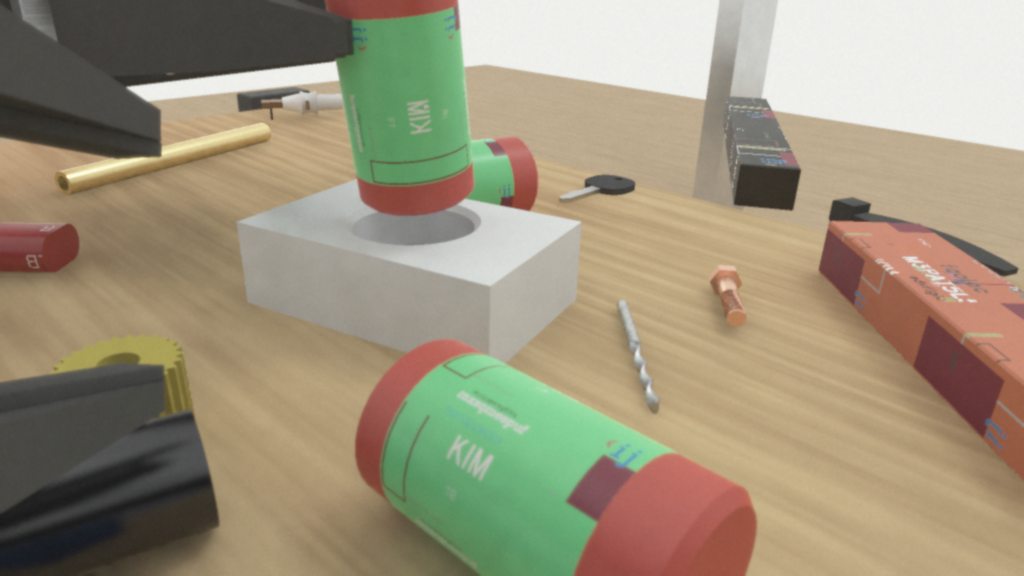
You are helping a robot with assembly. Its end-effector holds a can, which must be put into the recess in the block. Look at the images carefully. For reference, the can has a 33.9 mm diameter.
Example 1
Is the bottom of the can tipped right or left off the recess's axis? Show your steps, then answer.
Bottom at (418, 194)
50 mm back along its center line: (394, 18)
If it were straight, that would be at (413, 15)
The difference has a component of 18.3 px left
At about 3.81 px/mm, that's 18.3 / 3.81 = 4.8 mm
Its top leans asin(4.8 / 50) = 6° that way, so its bottom points right
=> right
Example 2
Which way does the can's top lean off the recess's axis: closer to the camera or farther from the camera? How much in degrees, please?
closer, 5°
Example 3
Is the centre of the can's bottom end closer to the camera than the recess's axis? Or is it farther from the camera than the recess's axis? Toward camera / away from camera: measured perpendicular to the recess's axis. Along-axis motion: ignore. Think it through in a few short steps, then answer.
Bottom at (418, 194), recess at (413, 220)
Gap along the axis ≈ 10.1 mm
Pushed straight in, it lands at (419, 226)
Its miss has a component of 6.1 px closer to the camera
Scale that way ≈ 1.1 px/mm
Offset = 6.1 / 1.1 = 5.5 mm
=> closer
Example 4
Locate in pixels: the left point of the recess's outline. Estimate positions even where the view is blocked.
(351, 221)
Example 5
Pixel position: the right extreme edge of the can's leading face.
(468, 189)
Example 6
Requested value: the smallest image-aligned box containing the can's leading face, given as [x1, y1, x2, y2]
[367, 175, 468, 216]
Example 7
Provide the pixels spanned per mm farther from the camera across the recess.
1.1
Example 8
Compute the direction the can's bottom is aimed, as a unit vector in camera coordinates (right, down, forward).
[0.05, 0.86, 0.51]
